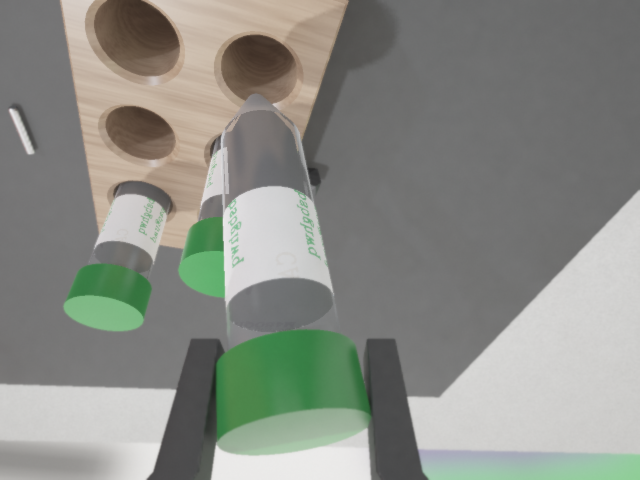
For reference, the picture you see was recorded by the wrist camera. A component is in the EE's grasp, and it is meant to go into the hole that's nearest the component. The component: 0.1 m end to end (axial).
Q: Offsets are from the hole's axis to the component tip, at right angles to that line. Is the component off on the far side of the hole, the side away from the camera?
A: Yes

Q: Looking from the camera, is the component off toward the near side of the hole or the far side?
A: Far side

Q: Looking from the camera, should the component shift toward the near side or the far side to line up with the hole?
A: Near side

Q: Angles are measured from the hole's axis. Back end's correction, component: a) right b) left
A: b

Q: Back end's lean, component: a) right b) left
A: a

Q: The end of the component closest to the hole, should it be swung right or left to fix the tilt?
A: It should be swung right.
